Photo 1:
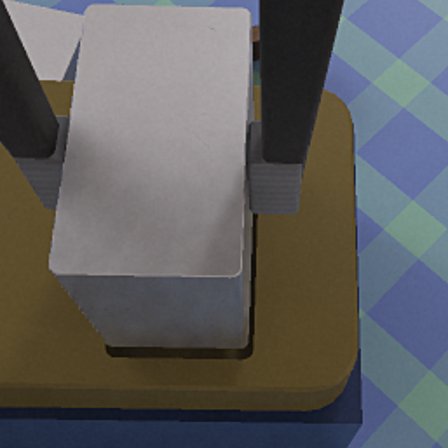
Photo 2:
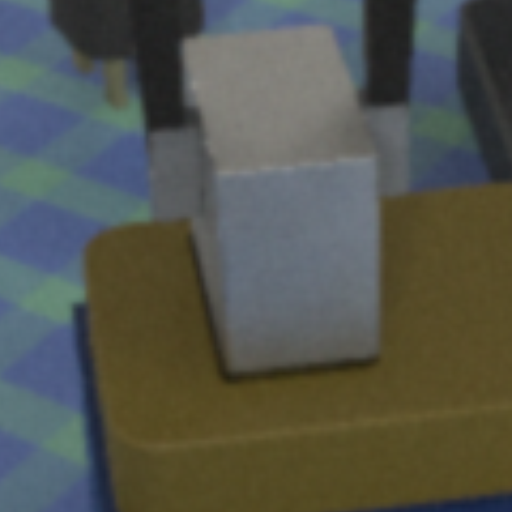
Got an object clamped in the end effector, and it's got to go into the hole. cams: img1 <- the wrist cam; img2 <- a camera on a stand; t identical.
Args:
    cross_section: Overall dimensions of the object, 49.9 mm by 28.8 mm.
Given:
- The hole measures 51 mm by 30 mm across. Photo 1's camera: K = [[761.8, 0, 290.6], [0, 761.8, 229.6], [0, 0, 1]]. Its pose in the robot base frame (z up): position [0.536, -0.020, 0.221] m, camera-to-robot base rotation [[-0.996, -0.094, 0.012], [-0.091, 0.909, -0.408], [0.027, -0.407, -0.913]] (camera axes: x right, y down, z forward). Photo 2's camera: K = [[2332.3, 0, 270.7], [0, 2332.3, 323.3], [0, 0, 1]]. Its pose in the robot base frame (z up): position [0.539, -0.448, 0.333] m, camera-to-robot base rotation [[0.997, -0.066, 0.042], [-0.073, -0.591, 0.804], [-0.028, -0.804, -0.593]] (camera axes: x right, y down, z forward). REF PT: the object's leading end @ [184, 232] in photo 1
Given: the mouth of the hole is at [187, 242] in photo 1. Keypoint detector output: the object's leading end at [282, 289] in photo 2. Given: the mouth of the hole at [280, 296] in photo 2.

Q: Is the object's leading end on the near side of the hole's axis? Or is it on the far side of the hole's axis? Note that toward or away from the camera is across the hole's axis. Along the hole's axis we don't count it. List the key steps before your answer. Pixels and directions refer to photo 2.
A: Photo 2: bottom at [282, 289], hole at [280, 296]
Photo 1: bottom at [184, 232], hole at [187, 242]
Let g be the gap along the axis, d the offset away from photo 2's camera, and s the offset to the right in photo 2
s ≈ 0.6 mm
In photo 2 it looks 1.3 mm out along the axis: 0.81 g + 0.58 d = 1.3
In photo 1 it looks 2.0 mm out along the axis: 0.4 g - 0.83 d + 0.38 s = 2.0
Solving: g = 2.3 mm, d = -1.0 mm
Final answer: Near side

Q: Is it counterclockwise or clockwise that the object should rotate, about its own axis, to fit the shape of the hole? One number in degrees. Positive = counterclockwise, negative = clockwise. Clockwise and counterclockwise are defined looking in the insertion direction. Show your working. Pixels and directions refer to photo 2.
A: Across its bottom, its midline runs from [208, 297] to [356, 280]
Matched to the hole, that would run from [208, 297] to [356, 280]
So it's rolled about 0°
Final answer: 0

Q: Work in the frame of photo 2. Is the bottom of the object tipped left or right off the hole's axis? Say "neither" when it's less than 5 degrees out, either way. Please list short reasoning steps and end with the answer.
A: Bottom at [282, 289]
30 mm back along its center line: [278, 155]
If it were straight, that would be at [278, 157]
The difference has a component of 0.6 px left
At about 5.42 px/mm, that's 0.6 / 5.42 = 0.1 mm
Its top leans asin(0.1 / 30) = 0° that way
Final answer: neither

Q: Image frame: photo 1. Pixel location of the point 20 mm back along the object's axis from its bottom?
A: [173, 191]

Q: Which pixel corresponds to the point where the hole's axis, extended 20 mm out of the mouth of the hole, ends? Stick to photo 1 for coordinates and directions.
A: [176, 201]

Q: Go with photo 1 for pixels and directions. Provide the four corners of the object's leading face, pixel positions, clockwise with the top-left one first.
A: [127, 129], [255, 132], [248, 349], [104, 346]

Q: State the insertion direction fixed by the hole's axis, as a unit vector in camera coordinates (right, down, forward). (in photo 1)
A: [-0.03, 0.41, 0.91]

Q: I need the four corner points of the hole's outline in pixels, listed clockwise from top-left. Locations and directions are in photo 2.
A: [186, 231], [333, 215], [381, 366], [221, 385]

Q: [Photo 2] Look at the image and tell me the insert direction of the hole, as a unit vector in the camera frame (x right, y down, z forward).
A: [0.03, 0.80, 0.59]

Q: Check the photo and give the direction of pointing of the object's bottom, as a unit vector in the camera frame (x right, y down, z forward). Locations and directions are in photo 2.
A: [0.03, 0.81, 0.58]

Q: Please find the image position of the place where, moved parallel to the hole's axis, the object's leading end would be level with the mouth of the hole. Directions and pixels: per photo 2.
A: [283, 299]

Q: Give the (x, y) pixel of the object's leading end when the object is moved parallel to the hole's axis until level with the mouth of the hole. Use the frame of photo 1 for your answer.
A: [185, 237]

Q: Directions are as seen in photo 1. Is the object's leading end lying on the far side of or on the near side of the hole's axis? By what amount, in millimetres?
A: Far side, 1.2 mm
